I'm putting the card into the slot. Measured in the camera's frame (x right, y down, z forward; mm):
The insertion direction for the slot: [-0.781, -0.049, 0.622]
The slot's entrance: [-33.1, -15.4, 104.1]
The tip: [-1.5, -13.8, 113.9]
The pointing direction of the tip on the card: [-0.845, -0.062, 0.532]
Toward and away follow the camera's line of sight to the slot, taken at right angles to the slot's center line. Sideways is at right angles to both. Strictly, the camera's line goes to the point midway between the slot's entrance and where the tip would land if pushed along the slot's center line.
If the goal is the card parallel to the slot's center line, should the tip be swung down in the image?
yes
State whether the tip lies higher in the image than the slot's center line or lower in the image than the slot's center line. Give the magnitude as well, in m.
0.0045 m lower
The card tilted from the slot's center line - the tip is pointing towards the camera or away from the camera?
towards
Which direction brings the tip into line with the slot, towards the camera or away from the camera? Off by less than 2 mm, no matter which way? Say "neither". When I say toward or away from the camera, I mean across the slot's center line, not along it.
towards
